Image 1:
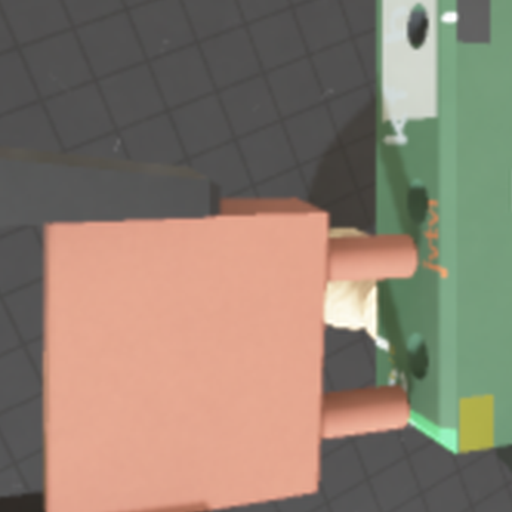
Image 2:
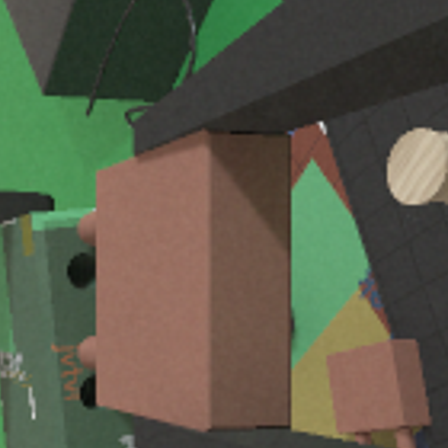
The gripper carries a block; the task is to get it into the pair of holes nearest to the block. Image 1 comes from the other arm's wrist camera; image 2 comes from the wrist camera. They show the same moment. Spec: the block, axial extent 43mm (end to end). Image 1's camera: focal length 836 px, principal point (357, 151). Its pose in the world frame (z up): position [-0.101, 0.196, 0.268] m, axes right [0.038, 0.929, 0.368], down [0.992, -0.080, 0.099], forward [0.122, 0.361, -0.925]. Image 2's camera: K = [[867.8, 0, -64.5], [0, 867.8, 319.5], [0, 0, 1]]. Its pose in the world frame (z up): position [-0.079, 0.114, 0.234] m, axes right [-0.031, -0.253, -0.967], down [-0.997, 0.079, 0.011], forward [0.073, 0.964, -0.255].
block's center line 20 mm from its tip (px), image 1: (253, 345)
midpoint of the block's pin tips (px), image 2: (92, 291)
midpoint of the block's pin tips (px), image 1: (407, 330)
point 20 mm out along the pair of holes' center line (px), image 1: (263, 289)
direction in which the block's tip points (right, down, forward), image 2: [-0.23, -0.01, 0.97]
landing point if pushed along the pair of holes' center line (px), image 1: (415, 329)

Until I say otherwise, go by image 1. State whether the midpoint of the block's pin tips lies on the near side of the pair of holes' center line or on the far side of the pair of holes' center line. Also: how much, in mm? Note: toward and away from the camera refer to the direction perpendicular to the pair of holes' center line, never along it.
2 mm to the far side

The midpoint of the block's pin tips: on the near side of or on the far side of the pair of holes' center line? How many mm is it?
2 mm to the far side
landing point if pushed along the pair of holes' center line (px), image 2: (89, 291)
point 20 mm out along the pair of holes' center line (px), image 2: (150, 334)
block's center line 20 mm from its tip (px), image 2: (152, 287)

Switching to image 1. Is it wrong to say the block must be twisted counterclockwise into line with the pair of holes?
No

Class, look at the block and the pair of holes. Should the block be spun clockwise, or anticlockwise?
anticlockwise

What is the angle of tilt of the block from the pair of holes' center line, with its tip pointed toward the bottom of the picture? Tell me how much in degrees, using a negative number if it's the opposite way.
0
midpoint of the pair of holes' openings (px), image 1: (417, 279)
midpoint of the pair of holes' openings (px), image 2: (90, 332)

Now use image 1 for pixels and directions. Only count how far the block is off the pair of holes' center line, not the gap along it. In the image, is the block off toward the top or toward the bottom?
Bottom

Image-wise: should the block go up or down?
Up
